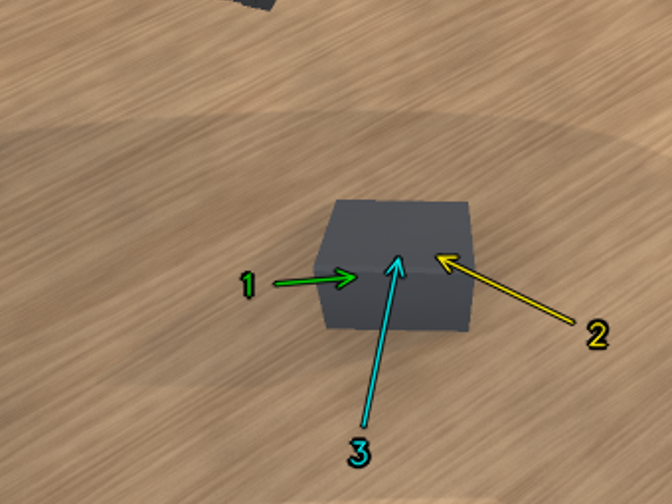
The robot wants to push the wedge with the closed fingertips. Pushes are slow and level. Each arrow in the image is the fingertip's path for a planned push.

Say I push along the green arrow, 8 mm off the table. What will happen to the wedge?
It slides along with almost no turn.

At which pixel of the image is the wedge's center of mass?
[398, 263]

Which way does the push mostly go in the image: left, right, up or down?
right

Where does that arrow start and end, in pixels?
From [275, 283] to [353, 277]
